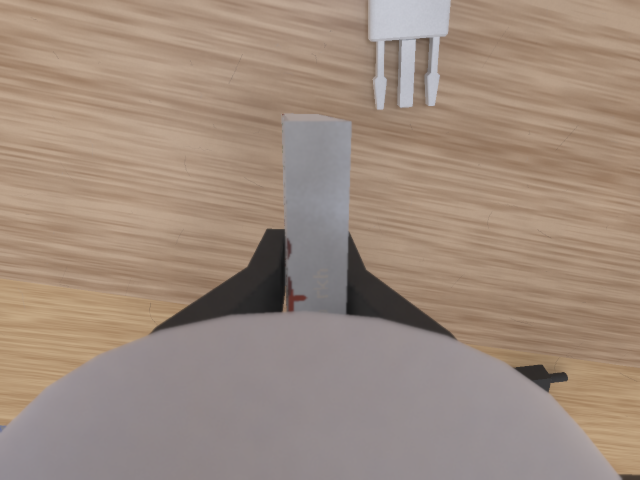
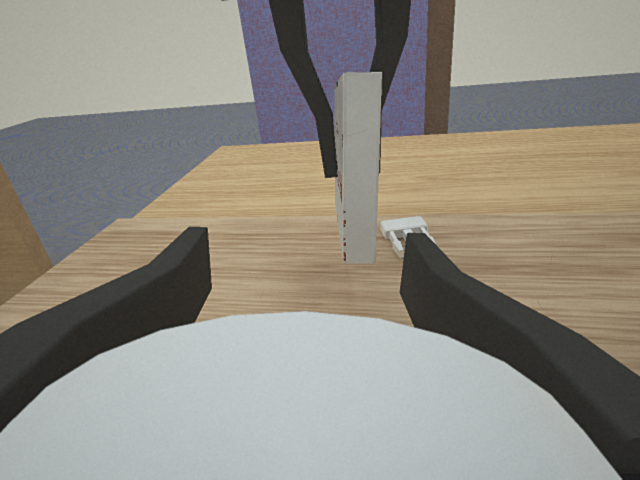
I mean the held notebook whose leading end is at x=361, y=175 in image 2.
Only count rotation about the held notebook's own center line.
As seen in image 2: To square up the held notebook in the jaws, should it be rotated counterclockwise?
yes
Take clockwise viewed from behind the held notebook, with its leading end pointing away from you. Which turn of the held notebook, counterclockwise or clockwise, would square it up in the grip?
clockwise
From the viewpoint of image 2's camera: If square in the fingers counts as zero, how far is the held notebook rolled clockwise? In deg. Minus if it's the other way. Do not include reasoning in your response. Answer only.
5
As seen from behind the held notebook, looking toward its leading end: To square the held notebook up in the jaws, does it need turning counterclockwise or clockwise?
clockwise
